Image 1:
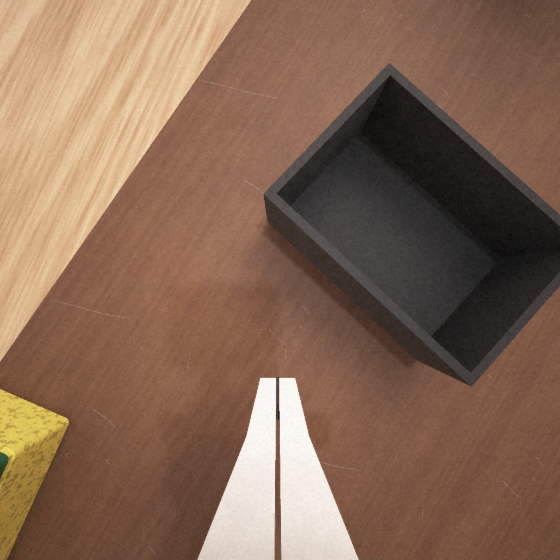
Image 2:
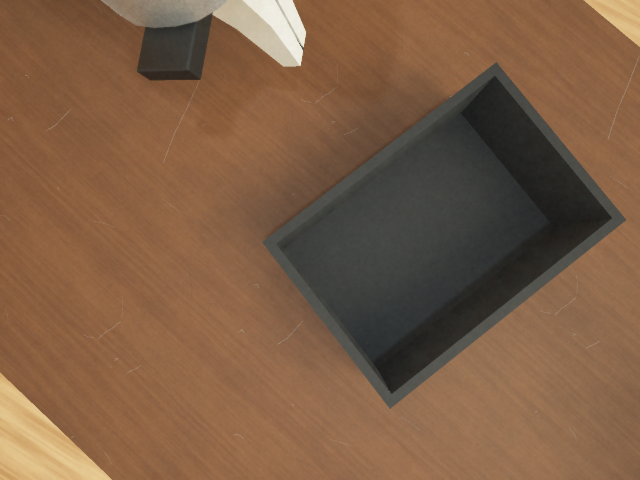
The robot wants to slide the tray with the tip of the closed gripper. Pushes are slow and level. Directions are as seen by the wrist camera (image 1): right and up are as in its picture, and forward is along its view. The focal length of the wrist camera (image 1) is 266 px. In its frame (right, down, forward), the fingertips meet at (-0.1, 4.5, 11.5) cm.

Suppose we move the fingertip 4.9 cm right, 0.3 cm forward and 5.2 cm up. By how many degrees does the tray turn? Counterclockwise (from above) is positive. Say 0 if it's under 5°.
0

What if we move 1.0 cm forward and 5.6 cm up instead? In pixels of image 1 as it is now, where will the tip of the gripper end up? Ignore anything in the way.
(277, 256)

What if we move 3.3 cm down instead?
(277, 461)

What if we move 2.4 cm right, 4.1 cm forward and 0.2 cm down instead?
(320, 360)

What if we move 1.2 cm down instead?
(277, 412)
